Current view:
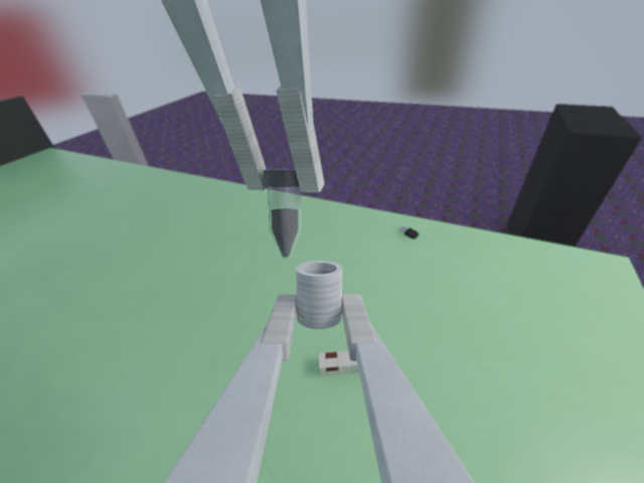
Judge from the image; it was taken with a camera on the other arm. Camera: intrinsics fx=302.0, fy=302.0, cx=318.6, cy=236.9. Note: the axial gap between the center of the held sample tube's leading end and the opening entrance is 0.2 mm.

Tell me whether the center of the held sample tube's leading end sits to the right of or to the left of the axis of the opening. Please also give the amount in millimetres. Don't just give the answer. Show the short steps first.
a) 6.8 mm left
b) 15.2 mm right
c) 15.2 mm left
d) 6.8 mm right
Tip at (285, 257), opening at (319, 268)
Gap along the axis ≈ 0.2 mm
Pushed straight in, it lands at (285, 258)
Its miss has a component of 33.1 px to the left
Scale that way ≈ 2.18 px/mm
Offset = 33.1 / 2.18 = 15.2 mm
Answer: c
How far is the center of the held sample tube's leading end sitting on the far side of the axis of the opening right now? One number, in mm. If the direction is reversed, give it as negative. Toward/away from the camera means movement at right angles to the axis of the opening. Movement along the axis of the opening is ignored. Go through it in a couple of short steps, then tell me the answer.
Tip at (285, 257), opening at (319, 268)
Gap along the axis ≈ 0.2 mm
Pushed straight in, it lands at (285, 258)
Its miss has a component of 10.5 px further from the camera
Scale that way ≈ 0.68 px/mm
Offset = 10.5 / 0.68 = 15.4 mm
Answer: 15.4
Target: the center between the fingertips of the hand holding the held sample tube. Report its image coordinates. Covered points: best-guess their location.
(284, 187)
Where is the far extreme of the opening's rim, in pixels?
(318, 262)
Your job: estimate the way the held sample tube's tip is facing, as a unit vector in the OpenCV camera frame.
[0.00, 0.97, 0.23]
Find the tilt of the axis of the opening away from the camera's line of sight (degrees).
71
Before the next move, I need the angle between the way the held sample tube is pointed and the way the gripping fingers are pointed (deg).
29
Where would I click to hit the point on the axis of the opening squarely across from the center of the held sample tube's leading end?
(319, 267)
